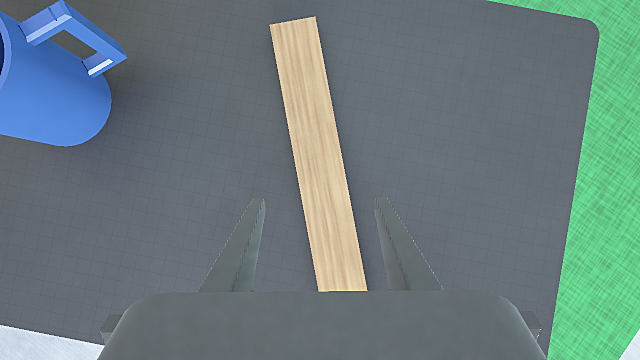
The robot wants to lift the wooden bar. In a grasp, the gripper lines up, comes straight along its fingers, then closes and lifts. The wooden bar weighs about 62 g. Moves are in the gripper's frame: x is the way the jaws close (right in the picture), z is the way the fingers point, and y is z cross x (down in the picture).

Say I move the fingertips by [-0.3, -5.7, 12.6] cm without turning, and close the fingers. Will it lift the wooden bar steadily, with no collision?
No.
